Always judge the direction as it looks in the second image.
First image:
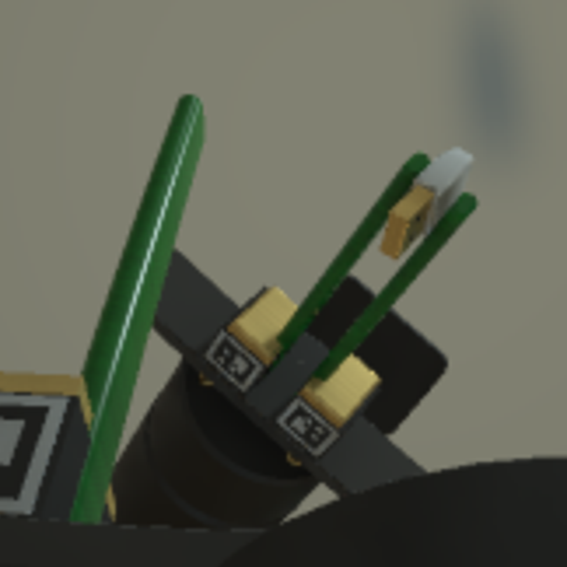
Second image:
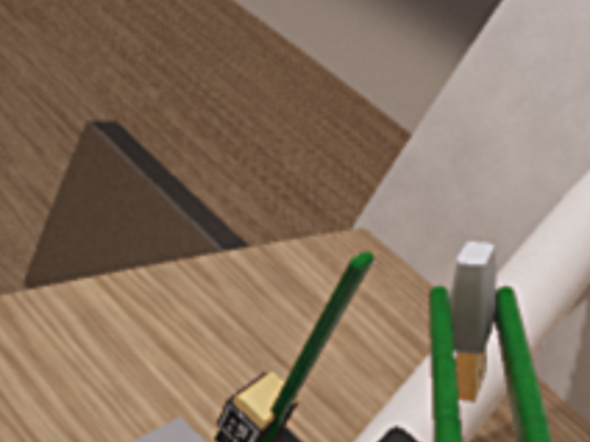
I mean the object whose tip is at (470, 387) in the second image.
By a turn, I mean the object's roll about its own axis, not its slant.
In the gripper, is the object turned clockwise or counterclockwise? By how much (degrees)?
16° clockwise
